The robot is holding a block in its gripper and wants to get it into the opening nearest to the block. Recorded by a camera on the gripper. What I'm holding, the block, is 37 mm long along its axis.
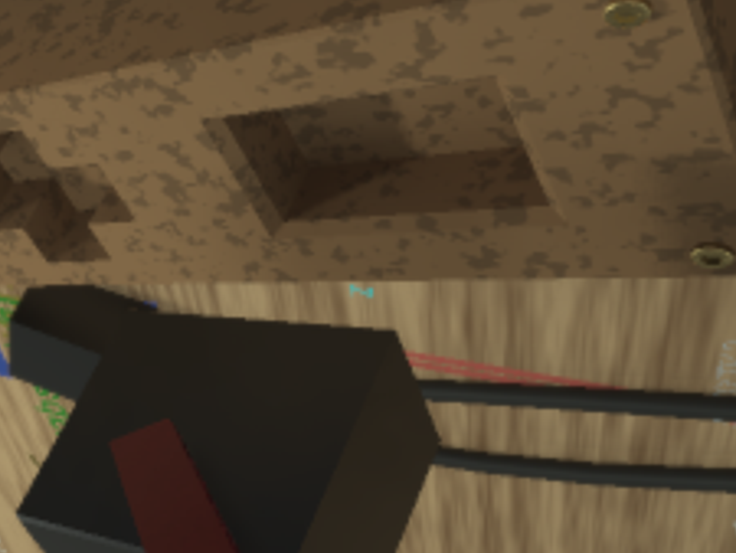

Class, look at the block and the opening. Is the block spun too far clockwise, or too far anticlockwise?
clockwise

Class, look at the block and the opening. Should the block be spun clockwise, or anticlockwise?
anticlockwise

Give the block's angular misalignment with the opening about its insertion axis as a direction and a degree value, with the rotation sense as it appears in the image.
clockwise 4.9 deg

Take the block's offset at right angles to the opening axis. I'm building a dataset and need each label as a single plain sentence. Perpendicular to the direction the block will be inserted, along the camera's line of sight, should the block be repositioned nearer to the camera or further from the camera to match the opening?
It should be repositioned nearer to the camera.
